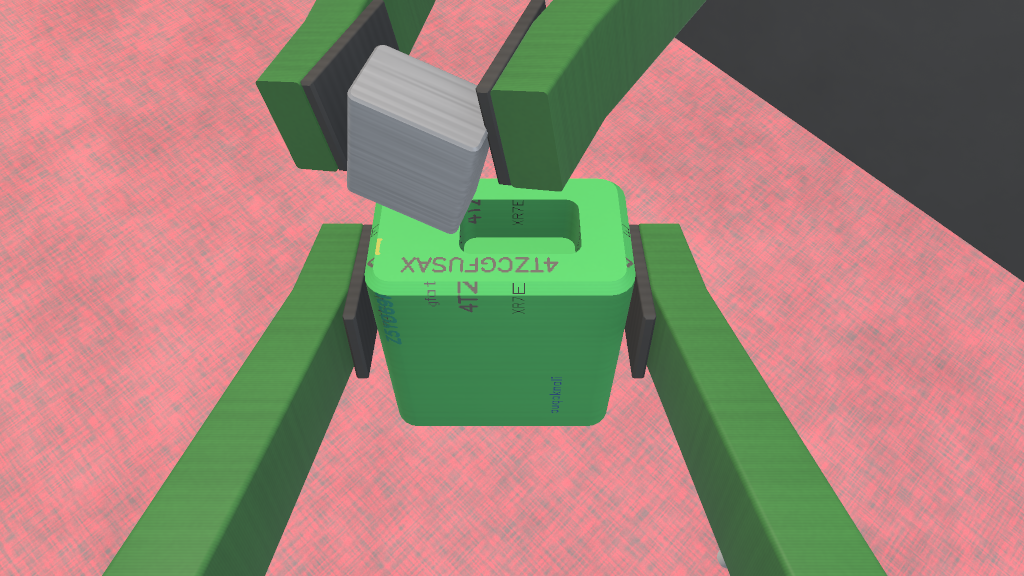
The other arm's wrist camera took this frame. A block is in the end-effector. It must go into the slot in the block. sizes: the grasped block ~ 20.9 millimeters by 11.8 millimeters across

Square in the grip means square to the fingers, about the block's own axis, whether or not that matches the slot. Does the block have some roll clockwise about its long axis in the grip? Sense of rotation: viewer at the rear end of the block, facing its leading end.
yes
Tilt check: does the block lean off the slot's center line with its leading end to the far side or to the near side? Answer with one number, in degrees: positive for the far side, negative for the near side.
13.5
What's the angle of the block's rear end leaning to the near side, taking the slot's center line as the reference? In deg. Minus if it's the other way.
13.5
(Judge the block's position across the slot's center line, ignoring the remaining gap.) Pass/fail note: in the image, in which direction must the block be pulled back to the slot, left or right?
Right
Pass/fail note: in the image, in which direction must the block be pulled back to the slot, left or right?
Right
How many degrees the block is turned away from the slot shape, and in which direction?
18.9° clockwise
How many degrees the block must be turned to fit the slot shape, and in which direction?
18.9° counterclockwise
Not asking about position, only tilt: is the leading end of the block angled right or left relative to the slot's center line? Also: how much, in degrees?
10.7° left
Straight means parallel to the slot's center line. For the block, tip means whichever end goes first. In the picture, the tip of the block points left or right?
left
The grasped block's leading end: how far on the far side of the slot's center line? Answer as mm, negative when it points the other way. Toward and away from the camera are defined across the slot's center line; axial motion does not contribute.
-1
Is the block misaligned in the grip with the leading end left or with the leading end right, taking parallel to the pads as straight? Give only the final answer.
left
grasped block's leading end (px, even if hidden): [412, 188]
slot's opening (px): [520, 226]
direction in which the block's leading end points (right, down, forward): [-0.20, 0.41, 0.89]
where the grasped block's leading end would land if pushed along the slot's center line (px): [420, 236]
